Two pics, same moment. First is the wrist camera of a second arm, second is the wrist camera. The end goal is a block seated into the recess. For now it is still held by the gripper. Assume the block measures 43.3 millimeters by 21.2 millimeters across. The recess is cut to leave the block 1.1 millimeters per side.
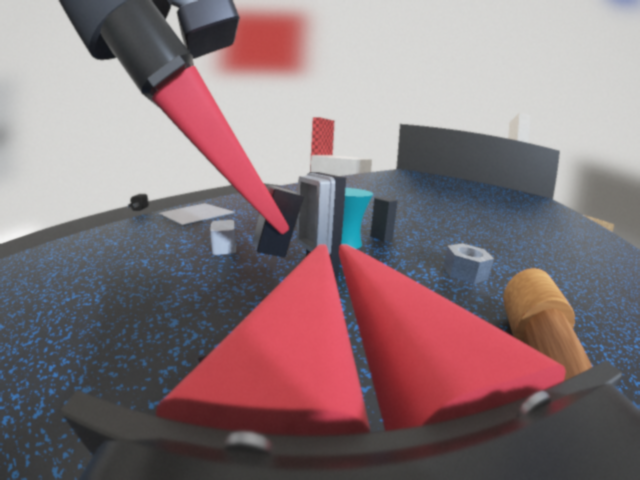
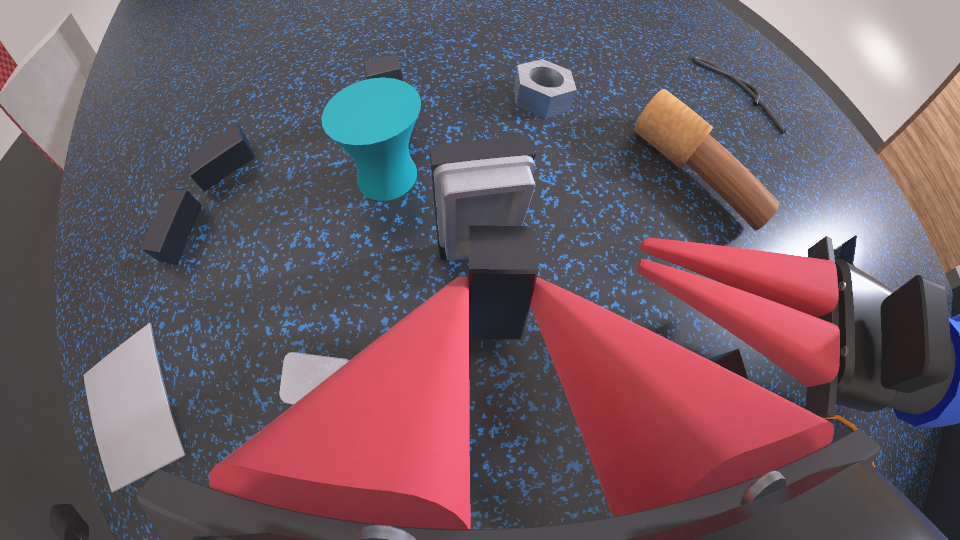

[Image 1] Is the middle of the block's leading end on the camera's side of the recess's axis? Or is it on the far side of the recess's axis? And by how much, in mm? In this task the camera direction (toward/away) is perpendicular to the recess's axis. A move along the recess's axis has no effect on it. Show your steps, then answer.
Image 1: leading end at (290, 223), recess at (307, 214)
Image 2: leading end at (496, 265), recess at (485, 227)
Let g be the gap along the axis, d the offset away from image 1's camera, and s the offset downward in image 1
s ≈ 5.2 mm
In image 1 it looks 12.1 mm out along the axis: 0.87 g + 0.49 d - 0.01 s = 12.1
In image 2 it looks 1.1 mm across the axis (right is positive): -0.99 d + 0.12 s = 1.1
Solving: g = 14.2 mm, d = -0.5 mm
Answer: 0.5 mm to the camera's side

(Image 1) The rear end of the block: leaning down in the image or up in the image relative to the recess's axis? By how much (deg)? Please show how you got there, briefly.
Leading end at (290, 223)
20 mm back along its center line: (263, 217)
If it were straight, that would be at (263, 227)
The difference has a component of 10.0 px up in the image
At about 1.5 px/mm, that's 10.0 / 1.5 = 6.7 mm
Its rear end leans asin(6.7 / 20) = 20° that way, so its leading end points down in the image
Answer: 20° up

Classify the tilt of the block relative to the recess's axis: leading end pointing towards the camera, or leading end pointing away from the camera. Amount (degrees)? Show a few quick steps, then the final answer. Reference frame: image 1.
Leading end at (290, 223)
20 mm back along its center line: (263, 217)
If it were straight, that would be at (263, 227)
The difference has a component of 0.9 px away from the camera
At about 0.51 px/mm, that's 0.9 / 0.51 = 1.8 mm
Its rear end leans asin(1.8 / 20) = 5° that way, so its leading end points towards the camera
Answer: 5° towards

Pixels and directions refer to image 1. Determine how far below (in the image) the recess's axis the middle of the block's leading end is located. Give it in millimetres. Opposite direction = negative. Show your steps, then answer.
Leading end at (290, 223), recess at (307, 214)
Gap along the axis ≈ 14.1 mm
Pushed straight in, it lands at (308, 221)
Its miss has a component of 7.2 px down in the image
Scale that way ≈ 1.39 px/mm
Offset = 7.2 / 1.39 = 5.2 mm
Answer: +5.2
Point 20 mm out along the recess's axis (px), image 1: (281, 217)
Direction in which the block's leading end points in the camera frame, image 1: [0.88, 0.20, 0.44]
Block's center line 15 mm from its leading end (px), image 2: (498, 297)
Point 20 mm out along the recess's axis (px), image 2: (496, 275)
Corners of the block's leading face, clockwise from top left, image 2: (472, 225), (528, 226), (516, 296), (471, 296)
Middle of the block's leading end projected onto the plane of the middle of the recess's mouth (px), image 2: (489, 233)
